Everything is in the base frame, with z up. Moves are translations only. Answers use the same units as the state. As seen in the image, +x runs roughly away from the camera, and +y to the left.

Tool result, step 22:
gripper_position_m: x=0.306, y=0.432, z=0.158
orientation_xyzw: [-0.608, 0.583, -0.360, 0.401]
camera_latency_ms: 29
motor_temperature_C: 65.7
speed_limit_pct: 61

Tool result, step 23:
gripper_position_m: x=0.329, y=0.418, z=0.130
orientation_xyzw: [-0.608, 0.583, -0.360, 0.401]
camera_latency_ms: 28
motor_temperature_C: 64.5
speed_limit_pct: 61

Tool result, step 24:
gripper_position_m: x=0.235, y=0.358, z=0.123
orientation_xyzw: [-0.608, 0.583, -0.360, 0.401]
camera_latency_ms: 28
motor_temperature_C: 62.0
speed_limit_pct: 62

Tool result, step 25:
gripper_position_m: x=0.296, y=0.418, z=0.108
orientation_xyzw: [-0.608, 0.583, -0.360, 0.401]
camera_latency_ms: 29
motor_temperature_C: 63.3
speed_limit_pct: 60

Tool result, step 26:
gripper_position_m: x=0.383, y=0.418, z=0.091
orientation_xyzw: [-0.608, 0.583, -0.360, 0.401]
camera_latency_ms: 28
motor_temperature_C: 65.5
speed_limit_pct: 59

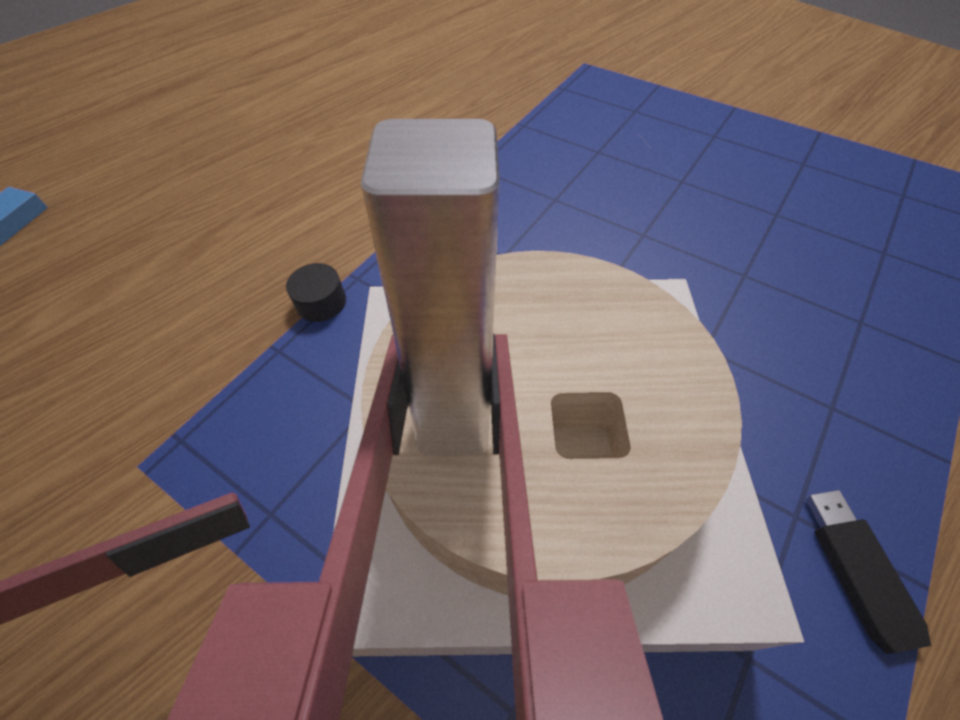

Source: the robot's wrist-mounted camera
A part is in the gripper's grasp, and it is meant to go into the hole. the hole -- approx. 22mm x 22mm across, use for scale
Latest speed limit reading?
59%

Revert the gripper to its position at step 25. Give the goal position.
x=0.296, y=0.418, z=0.108
